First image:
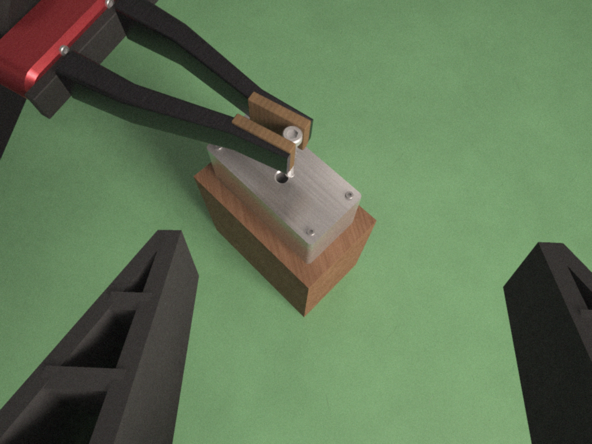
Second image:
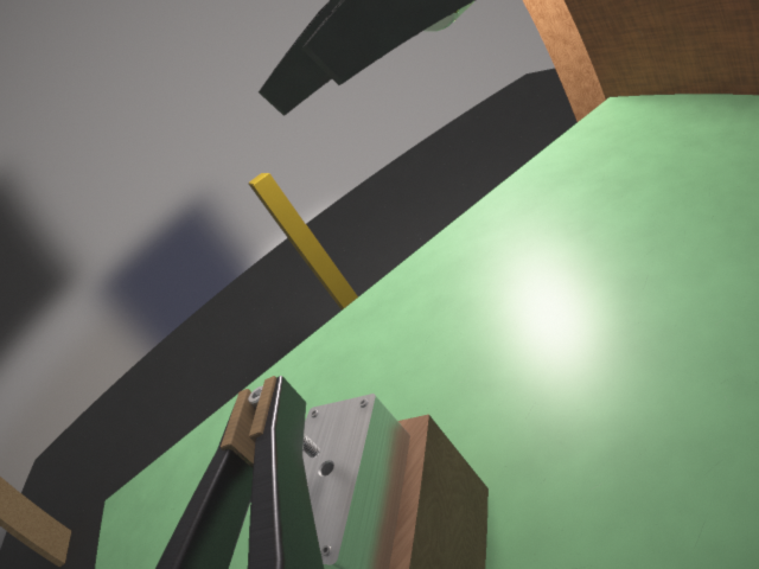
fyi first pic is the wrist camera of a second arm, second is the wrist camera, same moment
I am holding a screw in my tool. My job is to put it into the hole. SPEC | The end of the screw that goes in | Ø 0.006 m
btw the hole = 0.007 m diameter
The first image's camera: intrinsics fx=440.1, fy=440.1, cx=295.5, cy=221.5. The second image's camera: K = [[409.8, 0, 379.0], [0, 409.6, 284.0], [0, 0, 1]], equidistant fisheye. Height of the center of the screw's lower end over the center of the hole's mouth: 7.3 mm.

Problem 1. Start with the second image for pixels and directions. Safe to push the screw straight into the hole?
No. Swing the screw's tail end 2° toward the bottom of the picture, pivoting on its tip. Move the screw 2 mm toward the bottom of the picture and 4 mm toward the viewer. Then guide it straight in.
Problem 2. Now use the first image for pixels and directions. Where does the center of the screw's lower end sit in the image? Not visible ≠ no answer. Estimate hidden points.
(289, 172)
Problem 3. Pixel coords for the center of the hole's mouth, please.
(282, 177)
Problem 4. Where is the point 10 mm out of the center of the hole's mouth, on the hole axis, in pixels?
(281, 168)
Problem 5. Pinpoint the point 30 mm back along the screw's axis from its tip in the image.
(291, 144)
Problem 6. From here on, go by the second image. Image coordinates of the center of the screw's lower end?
(314, 452)
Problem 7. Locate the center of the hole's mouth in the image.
(326, 468)
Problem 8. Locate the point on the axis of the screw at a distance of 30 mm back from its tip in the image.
(271, 409)
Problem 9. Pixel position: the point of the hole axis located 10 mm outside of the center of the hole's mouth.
(312, 456)
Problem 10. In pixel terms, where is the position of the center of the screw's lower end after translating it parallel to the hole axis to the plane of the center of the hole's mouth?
(324, 461)
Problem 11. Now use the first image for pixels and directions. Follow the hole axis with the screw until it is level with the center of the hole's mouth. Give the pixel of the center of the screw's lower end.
(289, 179)
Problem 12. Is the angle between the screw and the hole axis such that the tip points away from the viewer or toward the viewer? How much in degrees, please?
away, 2°
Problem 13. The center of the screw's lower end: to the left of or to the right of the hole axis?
right
